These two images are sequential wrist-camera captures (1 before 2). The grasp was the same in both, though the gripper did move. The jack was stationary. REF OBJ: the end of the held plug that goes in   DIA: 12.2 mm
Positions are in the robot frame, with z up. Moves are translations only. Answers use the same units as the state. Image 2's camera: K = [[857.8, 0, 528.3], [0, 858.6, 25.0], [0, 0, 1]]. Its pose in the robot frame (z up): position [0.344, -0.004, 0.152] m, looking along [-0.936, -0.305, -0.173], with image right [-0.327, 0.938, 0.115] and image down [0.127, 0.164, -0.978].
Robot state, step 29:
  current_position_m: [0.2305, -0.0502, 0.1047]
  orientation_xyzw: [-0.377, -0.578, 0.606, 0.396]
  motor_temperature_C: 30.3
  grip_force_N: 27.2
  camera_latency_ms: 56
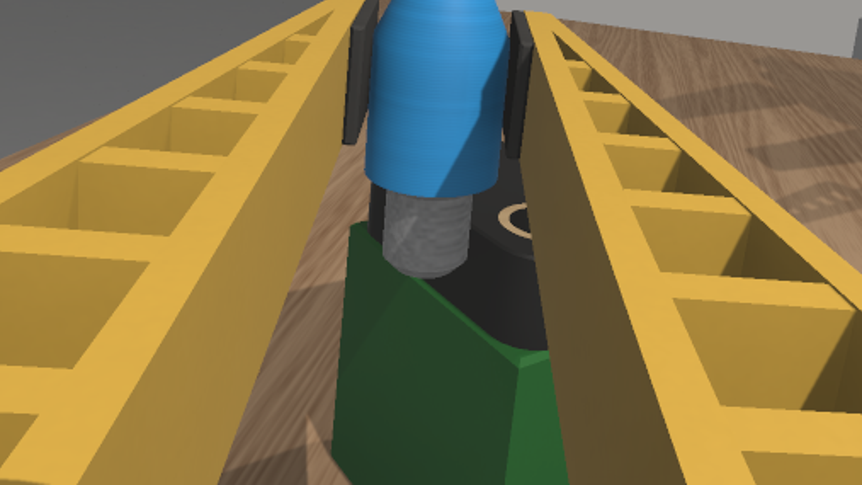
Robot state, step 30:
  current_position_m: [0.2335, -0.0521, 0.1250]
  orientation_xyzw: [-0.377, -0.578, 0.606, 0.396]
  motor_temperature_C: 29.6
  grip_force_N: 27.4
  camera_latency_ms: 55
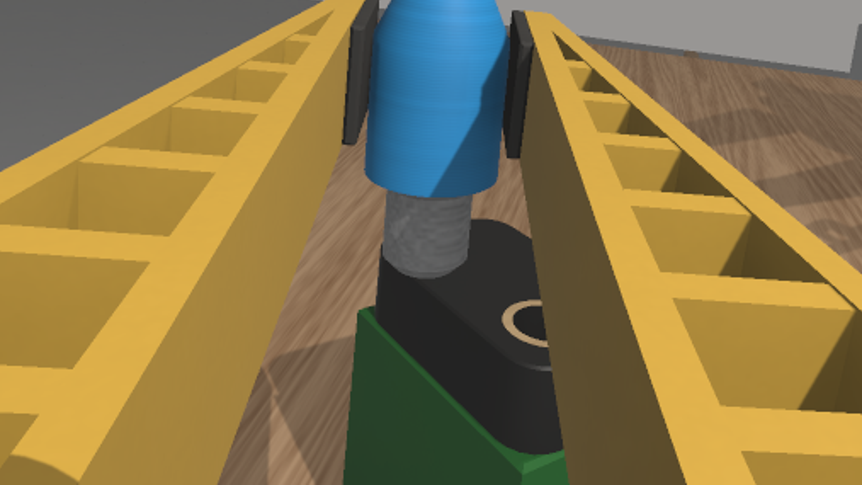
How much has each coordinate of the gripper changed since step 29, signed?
[0.0030, -0.0019, 0.0203]
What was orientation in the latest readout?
[-0.377, -0.578, 0.606, 0.396]
